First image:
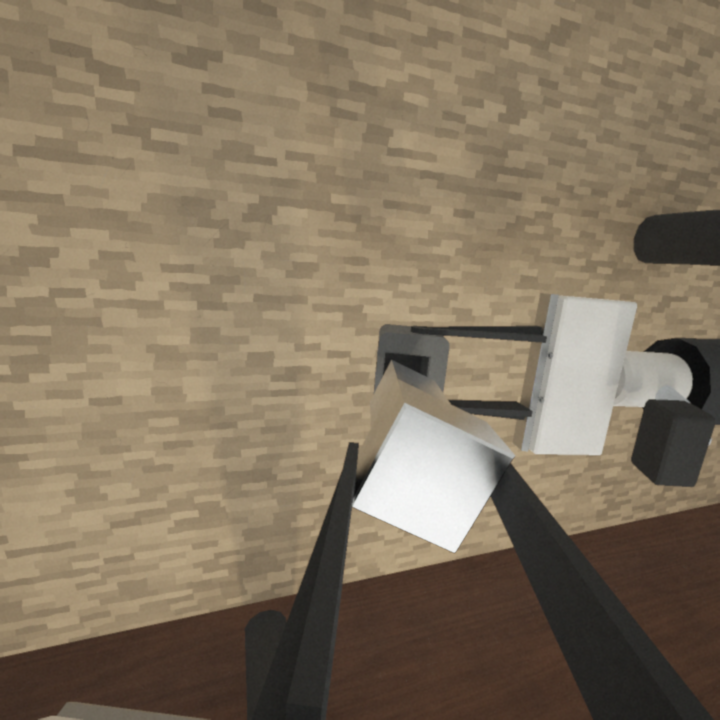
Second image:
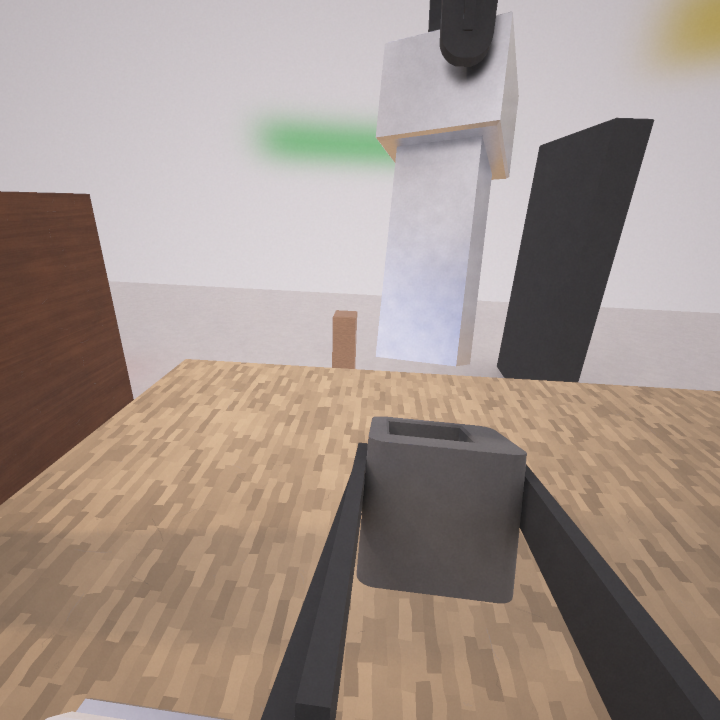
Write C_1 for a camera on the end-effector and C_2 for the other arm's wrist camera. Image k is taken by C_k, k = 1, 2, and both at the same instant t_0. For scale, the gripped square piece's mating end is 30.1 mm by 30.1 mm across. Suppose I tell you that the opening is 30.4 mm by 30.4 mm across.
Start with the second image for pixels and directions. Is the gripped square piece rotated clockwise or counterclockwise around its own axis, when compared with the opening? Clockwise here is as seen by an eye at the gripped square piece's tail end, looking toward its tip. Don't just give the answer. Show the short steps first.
Across its tip, its midline runs from [389, 356] to [463, 365]
Matched to the opening, that would run from [387, 356] to [463, 364]
So it's rolled about 21° clockwise
Final answer: Clockwise
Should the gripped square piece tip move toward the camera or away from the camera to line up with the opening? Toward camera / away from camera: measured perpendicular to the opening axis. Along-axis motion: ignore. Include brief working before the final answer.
The second image: tip at [425, 360], opening at [428, 429]
The first image: tip at [402, 391], opening at [404, 376]
Let g be the gap along the axis, d the offset away from the second image's camera, and s the offset to the right in the second image
s ≈ -3.6 mm
In the second image it looks 26.5 mm out along the axis: 0.98 g + 0.18 d = 26.5
In the first image it looks -3.9 mm across the axis (right is positive): -0.9 d + 0.44 s = -3.9
Solving: g = 26.6 mm, d = 2.6 mm
Final answer: Toward
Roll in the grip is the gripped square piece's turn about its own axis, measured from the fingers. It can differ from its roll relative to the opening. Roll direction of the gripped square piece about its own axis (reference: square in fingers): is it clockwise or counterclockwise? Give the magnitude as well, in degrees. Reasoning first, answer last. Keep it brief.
Across its tip, its midline runs from [389, 356] to [463, 365]
Square in the fingers, that would run from [387, 356] to [463, 364]
So it's rolled about 21° clockwise
Final answer: Clockwise, 21°
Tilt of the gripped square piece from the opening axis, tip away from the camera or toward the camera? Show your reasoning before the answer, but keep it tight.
Tip at [425, 360]
50 mm back along its center line: [439, 232]
If it were straight, that would be at [436, 234]
The difference has a component of 1.4 px toward the camera
At about 0.82 px/mm, that's 1.4 / 0.82 = 1.7 mm
Its tail end leans asin(1.7 / 50) = 2° that way, so its tip points away from the camera
Final answer: Away
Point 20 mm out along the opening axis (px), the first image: [406, 384]
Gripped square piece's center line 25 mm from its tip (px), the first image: [406, 403]
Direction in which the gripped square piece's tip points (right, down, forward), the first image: [0.02, -0.20, 0.98]
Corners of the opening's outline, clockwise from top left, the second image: [388, 418], [459, 425], [477, 442], [389, 433]
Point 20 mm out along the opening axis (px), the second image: [432, 378]
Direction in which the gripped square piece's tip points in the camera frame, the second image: [-0.10, 0.99, 0.06]
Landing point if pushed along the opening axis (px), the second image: [419, 427]
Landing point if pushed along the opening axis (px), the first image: [400, 380]
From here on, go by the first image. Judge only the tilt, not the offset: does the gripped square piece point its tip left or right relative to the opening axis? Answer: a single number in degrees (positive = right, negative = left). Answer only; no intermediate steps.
-2
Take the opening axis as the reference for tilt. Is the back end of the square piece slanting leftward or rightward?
It slants rightward.
